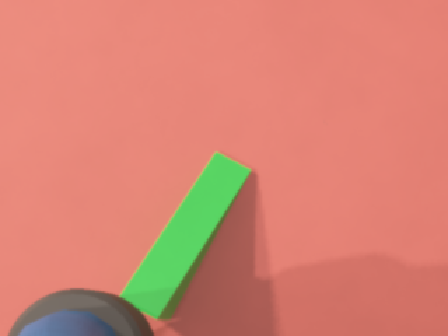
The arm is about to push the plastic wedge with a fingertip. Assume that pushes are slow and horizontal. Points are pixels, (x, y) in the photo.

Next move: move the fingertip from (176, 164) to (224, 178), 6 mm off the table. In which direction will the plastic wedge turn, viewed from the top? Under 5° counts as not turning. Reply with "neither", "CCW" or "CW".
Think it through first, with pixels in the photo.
In the photo, it goes mostly right.
The center of mass is at (177, 255).
The push's line passes above the center of mass.
Pushing right, above the center of mass, turns it clockwise.
Answer: CW
